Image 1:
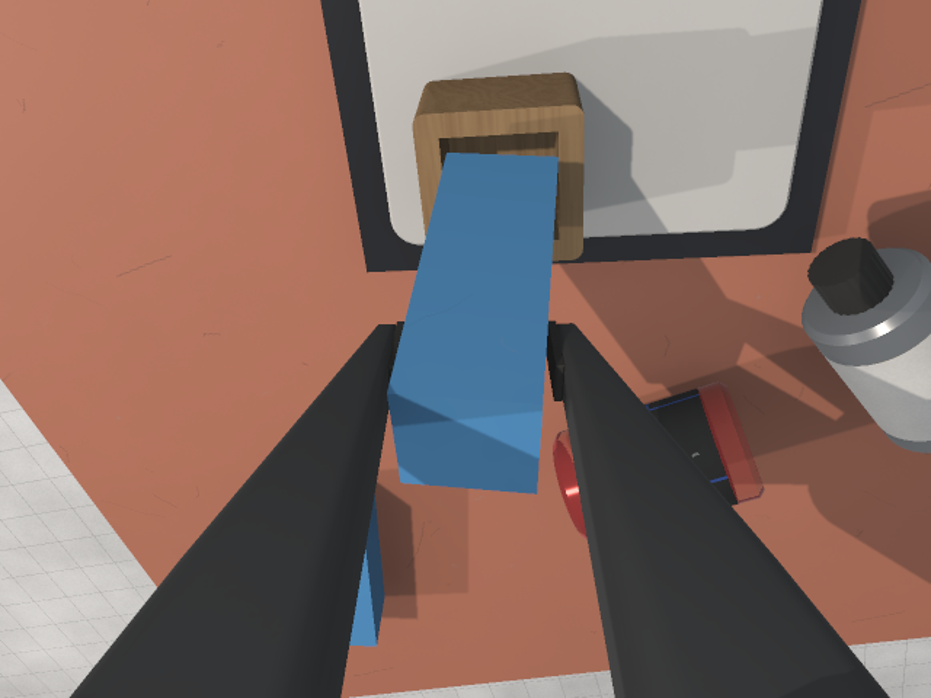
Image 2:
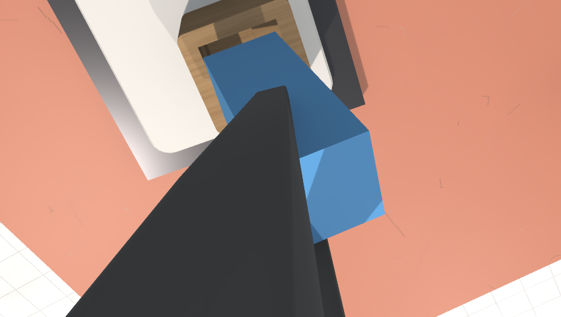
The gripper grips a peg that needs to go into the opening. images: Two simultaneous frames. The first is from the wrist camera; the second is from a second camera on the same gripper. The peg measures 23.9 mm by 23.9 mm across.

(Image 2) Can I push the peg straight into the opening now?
Not yet. Tilt the peg's back end 11 deg to the left and 2 deg nearer to the camera, pivoting on its tip. Twist it 4 deg anticlockwise, as seen from its back end. Then slide it straight in.

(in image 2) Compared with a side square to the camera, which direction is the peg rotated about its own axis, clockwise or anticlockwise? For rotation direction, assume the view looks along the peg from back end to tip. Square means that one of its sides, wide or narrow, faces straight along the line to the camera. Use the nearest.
clockwise

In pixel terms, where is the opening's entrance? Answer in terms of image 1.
[501, 191]

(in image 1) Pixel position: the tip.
[501, 201]

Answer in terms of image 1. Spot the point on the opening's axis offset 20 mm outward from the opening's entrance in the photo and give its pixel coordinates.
[500, 229]

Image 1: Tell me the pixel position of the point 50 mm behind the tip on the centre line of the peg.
[478, 363]

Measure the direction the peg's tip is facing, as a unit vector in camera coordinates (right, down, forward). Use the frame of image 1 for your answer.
[0.12, -0.71, 0.69]

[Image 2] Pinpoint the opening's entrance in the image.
[251, 70]

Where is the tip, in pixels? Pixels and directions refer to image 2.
[249, 78]

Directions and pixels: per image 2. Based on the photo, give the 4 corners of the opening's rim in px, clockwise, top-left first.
[197, 47], [275, 18], [301, 91], [228, 117]

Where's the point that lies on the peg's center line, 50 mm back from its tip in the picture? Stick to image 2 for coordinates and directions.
[300, 153]

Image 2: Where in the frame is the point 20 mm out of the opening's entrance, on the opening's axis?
[254, 93]

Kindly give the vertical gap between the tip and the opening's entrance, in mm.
7 mm

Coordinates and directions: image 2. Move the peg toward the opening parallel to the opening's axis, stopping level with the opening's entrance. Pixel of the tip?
[248, 70]

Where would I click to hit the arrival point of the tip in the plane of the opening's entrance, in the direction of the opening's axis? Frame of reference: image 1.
[502, 188]

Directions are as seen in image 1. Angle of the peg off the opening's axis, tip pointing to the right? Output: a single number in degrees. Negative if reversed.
+4

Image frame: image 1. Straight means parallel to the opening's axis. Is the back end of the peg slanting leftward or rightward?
It slants leftward.
